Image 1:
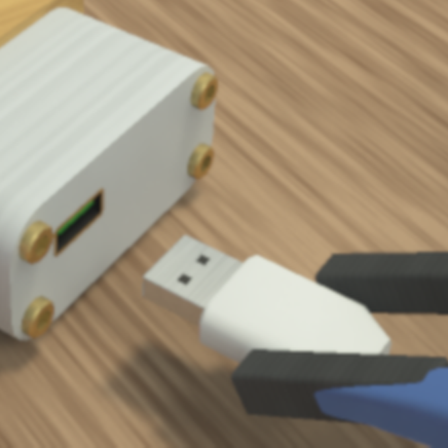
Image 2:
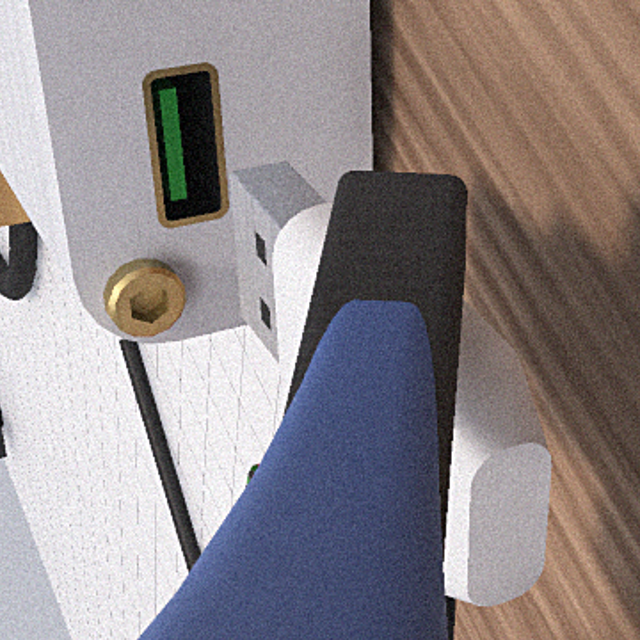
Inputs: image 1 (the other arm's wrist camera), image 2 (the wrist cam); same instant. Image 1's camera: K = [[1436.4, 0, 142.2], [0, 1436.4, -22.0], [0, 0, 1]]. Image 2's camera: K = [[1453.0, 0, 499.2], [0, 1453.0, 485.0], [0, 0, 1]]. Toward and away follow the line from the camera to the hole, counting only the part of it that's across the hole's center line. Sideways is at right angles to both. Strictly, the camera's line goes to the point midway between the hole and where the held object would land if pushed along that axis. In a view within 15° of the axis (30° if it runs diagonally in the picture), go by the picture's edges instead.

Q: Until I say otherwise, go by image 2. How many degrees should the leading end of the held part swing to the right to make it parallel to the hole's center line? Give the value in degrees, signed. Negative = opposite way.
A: 0
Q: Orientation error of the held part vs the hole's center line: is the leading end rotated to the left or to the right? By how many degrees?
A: 0°
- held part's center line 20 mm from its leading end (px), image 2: x=379, y=375
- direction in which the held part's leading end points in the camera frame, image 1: [-0.82, -0.32, 0.47]
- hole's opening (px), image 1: x=79, y=222
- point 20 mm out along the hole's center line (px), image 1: x=181, y=272
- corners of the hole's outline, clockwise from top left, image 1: x=55, y=231, x=101, y=190, x=101, y=212, x=56, y=254
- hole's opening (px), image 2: x=187, y=147
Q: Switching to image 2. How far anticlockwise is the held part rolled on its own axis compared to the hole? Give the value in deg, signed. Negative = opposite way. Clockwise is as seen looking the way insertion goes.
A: 0
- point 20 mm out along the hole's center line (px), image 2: x=279, y=257
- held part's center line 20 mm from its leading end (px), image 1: x=272, y=319
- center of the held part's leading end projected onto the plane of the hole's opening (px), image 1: x=78, y=222
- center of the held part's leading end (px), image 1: x=163, y=264
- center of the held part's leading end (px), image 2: x=263, y=239
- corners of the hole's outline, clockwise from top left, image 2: x=149, y=79, x=209, y=69, x=222, y=210, x=165, y=222
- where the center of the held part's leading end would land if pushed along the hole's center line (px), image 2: x=187, y=149
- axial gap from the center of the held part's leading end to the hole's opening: 16.7 mm
